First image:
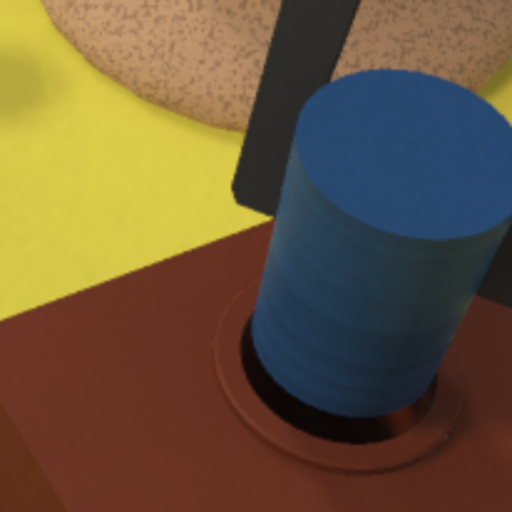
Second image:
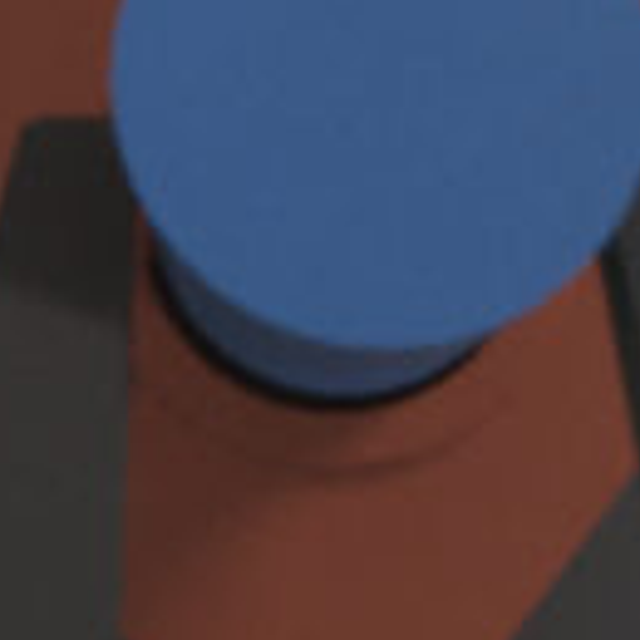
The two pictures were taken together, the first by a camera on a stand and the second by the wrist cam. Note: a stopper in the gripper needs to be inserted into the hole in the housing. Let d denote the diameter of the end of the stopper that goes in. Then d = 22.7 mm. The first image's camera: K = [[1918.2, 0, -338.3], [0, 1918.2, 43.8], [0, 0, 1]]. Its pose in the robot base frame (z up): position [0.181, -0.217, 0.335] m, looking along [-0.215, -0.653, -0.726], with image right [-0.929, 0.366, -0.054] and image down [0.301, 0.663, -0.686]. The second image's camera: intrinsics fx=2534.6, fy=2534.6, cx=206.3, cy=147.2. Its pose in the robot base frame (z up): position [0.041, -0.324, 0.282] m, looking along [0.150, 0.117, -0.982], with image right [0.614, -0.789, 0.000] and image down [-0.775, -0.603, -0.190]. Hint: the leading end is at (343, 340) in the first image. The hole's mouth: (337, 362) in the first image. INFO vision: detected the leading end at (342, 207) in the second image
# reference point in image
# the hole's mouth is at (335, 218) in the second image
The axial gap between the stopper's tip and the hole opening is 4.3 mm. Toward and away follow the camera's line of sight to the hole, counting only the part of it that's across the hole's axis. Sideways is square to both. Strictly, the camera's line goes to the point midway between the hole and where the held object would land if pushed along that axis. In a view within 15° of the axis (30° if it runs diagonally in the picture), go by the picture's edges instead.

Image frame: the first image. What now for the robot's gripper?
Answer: It's lined up and straight, so push it straight in.
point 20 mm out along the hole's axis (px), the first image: (372, 263)
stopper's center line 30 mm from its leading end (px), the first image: (399, 183)
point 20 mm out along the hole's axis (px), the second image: (354, 155)
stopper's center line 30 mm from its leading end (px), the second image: (376, 101)
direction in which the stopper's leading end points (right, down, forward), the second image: [0.00, 0.19, 0.98]
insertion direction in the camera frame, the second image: [0.00, 0.19, 0.98]
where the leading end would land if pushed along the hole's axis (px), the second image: (338, 220)
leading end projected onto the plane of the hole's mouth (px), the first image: (336, 360)
